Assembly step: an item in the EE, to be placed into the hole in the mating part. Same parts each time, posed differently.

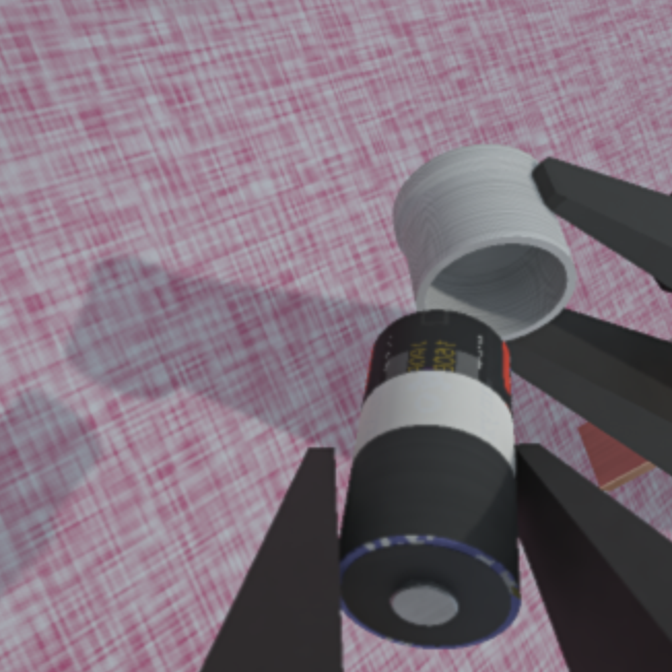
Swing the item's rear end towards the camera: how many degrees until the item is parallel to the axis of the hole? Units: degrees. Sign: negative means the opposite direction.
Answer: -16
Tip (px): (439, 364)
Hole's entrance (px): (495, 294)

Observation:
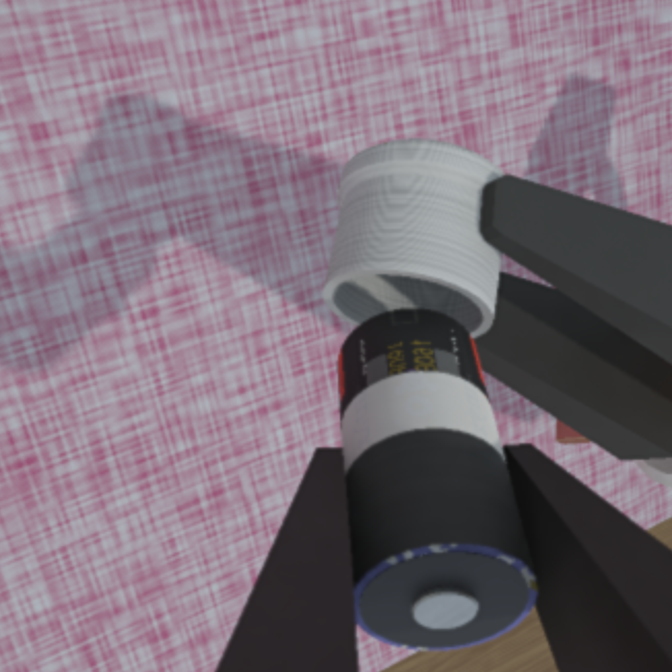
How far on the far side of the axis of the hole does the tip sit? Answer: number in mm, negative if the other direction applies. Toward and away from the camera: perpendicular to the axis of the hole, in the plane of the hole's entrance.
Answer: +3
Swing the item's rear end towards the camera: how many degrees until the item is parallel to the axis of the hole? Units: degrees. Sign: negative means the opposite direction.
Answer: -30
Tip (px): (406, 361)
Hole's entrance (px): (406, 309)

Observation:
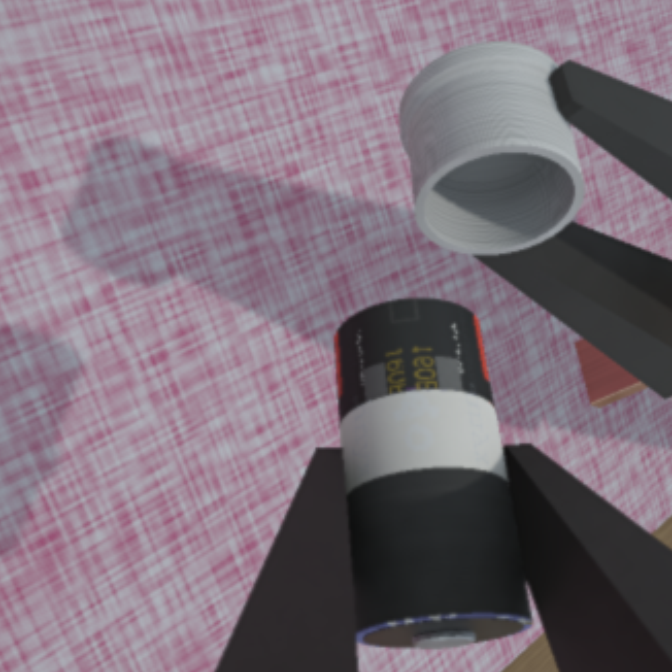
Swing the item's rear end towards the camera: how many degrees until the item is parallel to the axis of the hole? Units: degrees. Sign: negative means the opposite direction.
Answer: +2
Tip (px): (406, 335)
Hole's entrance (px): (498, 204)

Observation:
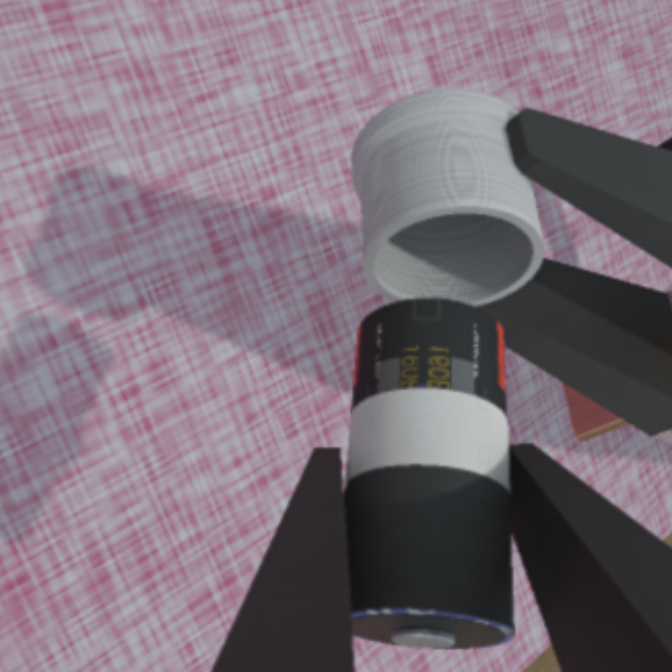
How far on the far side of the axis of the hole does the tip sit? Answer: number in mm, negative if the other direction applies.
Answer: +5
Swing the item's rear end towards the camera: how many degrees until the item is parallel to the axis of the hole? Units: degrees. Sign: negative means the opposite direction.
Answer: -2
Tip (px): (429, 336)
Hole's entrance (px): (453, 263)
